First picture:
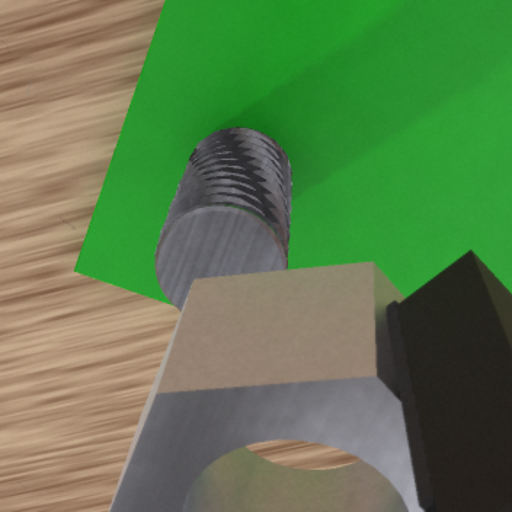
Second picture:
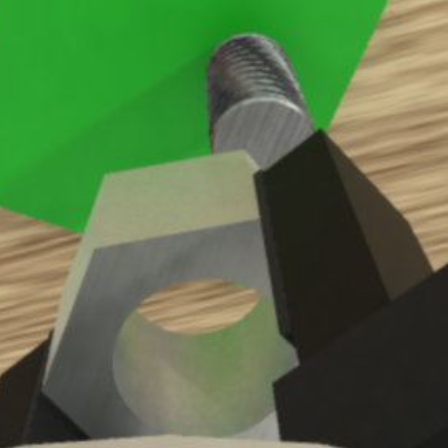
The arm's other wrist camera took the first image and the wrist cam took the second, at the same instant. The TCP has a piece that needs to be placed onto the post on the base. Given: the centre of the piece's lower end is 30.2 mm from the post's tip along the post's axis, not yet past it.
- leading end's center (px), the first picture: (307, 395)
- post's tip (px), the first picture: (220, 268)
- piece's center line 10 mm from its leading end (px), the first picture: (301, 469)
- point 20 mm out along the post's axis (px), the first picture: (203, 350)
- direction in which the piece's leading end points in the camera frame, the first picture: [0.09, -0.34, 0.94]
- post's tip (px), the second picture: (264, 147)
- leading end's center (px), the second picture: (195, 268)
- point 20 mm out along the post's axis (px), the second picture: (278, 213)
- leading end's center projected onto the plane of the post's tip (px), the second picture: (194, 154)
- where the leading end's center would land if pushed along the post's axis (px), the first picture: (307, 259)
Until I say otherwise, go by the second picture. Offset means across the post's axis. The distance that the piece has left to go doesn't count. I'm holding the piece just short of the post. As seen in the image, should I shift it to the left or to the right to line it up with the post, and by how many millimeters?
To the right, 13 mm
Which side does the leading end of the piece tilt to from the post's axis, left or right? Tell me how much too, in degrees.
3.8° left
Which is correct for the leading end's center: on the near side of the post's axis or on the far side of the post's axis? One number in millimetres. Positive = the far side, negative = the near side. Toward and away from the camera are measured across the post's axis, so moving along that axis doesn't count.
0
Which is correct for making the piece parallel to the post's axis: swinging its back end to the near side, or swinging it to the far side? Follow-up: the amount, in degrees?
3.9° to the far side
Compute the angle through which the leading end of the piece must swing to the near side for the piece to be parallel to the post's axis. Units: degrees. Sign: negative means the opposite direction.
3.9
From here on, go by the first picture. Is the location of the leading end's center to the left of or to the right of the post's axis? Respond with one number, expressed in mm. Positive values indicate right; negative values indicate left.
12
